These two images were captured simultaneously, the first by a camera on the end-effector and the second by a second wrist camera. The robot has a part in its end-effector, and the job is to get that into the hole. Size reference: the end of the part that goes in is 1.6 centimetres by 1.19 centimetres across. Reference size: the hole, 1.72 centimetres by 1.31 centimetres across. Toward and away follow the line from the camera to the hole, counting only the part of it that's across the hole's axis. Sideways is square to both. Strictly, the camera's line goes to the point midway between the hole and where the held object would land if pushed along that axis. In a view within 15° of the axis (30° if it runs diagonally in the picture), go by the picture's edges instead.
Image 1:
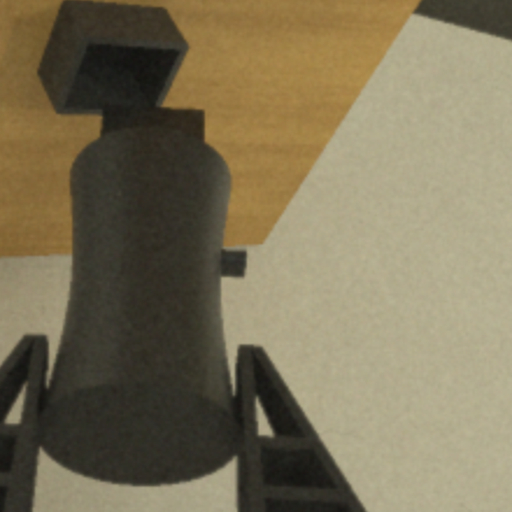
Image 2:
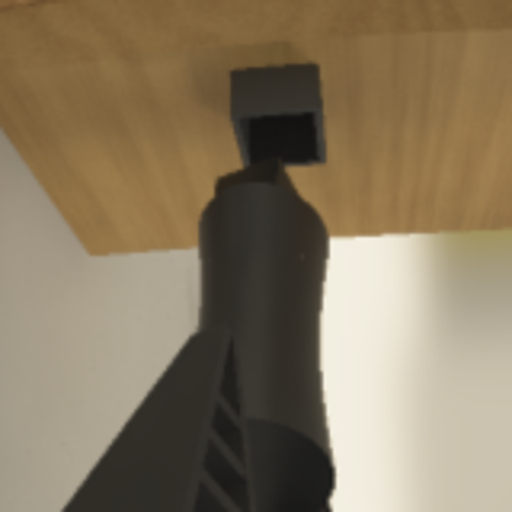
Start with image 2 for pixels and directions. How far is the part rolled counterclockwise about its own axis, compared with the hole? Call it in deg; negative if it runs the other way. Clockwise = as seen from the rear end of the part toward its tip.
+19

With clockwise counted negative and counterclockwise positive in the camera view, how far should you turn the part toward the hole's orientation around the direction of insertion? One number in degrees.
-19°

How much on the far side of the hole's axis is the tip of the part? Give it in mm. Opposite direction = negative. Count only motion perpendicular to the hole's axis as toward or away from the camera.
+3.0

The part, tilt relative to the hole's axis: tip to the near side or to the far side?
Far side

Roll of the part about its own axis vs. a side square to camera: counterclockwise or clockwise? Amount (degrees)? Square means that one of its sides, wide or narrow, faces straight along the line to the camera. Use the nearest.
27° counterclockwise

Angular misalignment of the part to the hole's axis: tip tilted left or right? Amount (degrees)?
2° right

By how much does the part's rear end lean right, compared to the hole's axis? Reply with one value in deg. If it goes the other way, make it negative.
-2
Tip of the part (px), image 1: (152, 135)
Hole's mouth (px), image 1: (122, 79)
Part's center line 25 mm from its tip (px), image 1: (147, 241)
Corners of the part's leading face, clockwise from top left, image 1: (106, 104), (202, 109), (196, 165), (105, 160)
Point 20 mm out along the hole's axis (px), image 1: (168, 163)
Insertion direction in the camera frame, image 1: [-0.37, -0.77, 0.52]
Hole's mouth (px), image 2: (280, 140)
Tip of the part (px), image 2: (266, 198)
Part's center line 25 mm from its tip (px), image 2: (261, 294)
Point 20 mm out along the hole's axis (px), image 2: (284, 241)
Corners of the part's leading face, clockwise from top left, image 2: (218, 177), (277, 155), (312, 219), (256, 238)
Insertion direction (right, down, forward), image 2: [-0.02, -0.95, 0.31]
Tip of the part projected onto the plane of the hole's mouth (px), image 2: (264, 149)
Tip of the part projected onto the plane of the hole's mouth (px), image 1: (130, 94)
